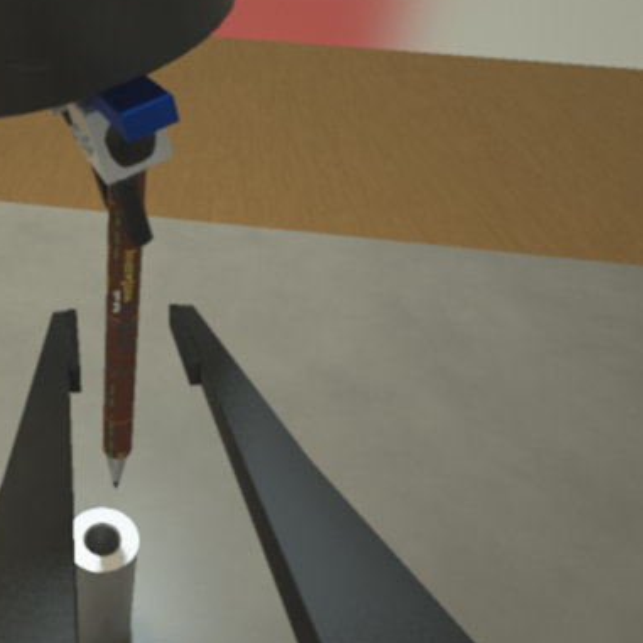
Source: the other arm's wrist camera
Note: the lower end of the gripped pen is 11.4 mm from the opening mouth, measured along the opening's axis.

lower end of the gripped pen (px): (115, 487)
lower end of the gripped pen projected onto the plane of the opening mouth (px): (114, 509)
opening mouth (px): (102, 538)
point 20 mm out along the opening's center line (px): (104, 499)
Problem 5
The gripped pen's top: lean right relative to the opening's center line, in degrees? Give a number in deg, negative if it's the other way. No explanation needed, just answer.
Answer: -1
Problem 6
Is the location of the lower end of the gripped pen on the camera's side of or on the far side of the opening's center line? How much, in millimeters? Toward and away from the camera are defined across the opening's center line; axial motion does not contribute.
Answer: far side, 12.3 mm
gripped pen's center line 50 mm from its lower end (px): (119, 378)
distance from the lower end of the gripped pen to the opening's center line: 12.9 mm
